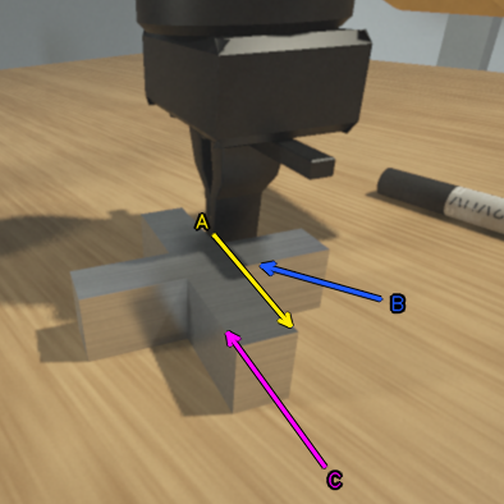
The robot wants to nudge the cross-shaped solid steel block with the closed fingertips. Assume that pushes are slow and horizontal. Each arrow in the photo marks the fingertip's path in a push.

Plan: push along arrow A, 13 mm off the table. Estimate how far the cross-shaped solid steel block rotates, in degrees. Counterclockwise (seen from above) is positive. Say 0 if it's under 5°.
-40
